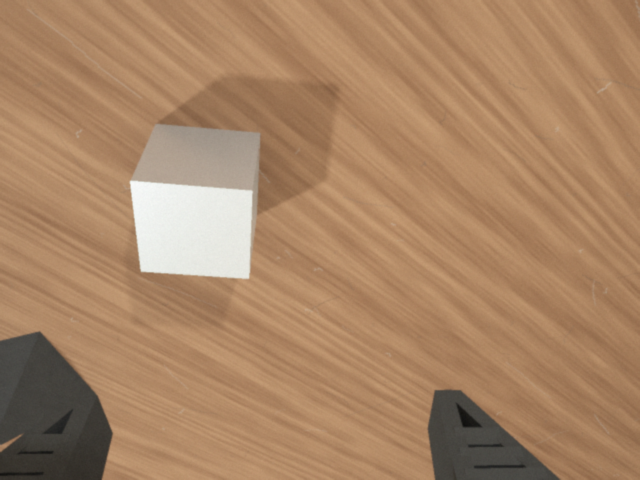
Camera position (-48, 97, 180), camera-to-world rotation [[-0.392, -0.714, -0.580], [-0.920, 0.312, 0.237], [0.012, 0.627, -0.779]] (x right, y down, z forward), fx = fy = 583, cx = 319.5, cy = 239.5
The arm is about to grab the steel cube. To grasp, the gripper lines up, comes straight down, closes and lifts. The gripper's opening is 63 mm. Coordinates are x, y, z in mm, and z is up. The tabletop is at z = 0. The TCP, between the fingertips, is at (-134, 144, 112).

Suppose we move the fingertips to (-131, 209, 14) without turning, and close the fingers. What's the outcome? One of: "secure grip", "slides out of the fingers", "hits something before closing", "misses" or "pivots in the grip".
hits something before closing
